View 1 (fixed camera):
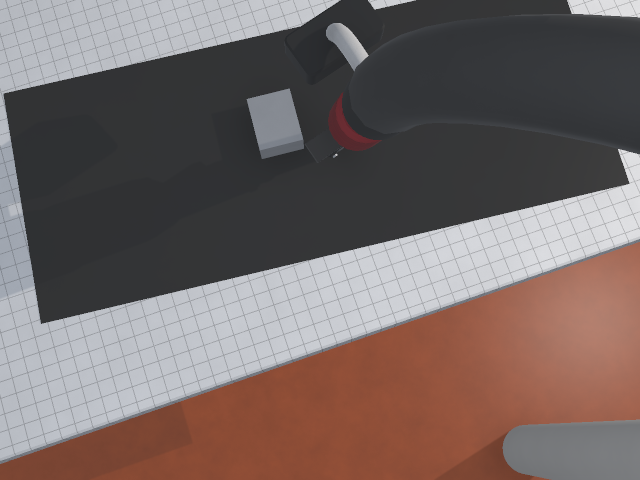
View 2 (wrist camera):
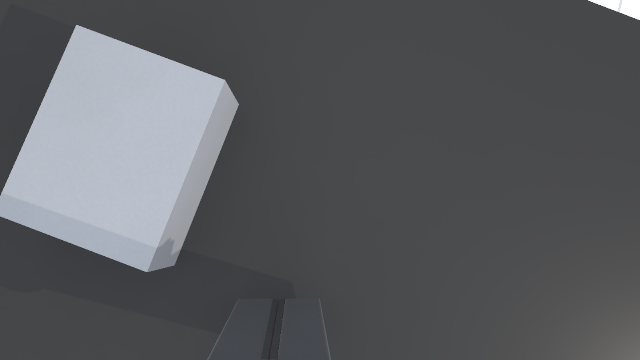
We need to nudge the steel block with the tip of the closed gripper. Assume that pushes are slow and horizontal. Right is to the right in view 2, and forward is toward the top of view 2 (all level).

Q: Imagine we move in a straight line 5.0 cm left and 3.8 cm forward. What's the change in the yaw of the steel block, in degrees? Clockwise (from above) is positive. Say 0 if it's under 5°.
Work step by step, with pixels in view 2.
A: The push goes from (279, 322) to (102, 185).
In view 2, it goes mostly left.
The center of mass is at (128, 153). Projected to the push's height, it's at (137, 156).
The push's line passes below the center of mass.
Pushing left, below the center of mass, turns it clockwise.
Answer: 53

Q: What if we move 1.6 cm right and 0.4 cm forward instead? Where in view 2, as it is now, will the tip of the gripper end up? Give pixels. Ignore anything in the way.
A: (339, 307)
